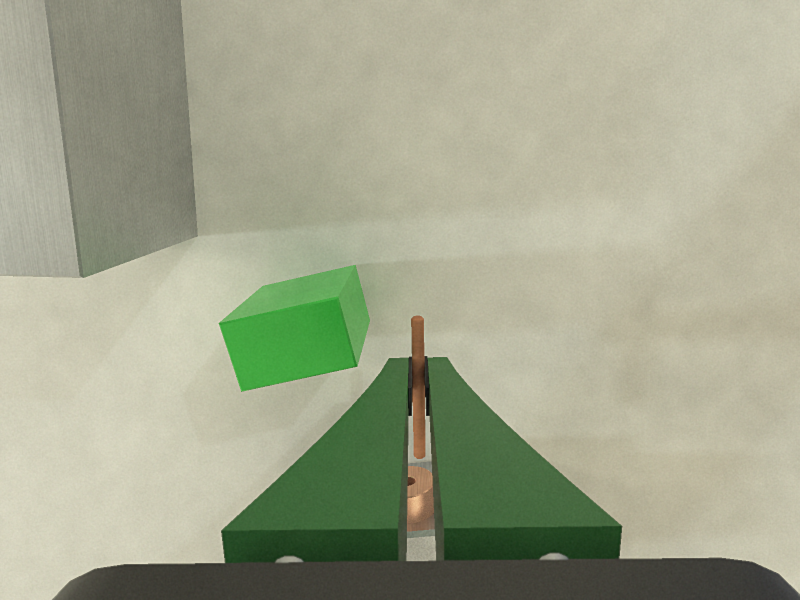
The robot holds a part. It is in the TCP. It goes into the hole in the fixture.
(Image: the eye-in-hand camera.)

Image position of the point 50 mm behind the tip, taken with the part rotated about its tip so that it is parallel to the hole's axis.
[403, 319]
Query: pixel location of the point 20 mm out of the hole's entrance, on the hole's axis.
[401, 431]
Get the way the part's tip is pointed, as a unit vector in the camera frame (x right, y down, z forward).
[0.02, 0.97, 0.24]
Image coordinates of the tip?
[419, 457]
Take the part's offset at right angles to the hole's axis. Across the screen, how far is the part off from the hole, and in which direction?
5.4 mm to the right
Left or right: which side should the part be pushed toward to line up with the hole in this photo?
left
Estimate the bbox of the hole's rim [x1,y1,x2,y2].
[399, 476, 415, 485]
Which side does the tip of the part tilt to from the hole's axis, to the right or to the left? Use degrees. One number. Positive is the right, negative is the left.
-5
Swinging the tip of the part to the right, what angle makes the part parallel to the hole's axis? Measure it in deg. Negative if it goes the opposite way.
+5
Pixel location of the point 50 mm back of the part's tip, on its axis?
[417, 318]
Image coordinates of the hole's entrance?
[407, 480]
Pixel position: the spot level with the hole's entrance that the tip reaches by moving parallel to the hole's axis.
[423, 491]
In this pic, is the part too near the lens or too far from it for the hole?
Too near
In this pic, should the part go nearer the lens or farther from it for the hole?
Farther
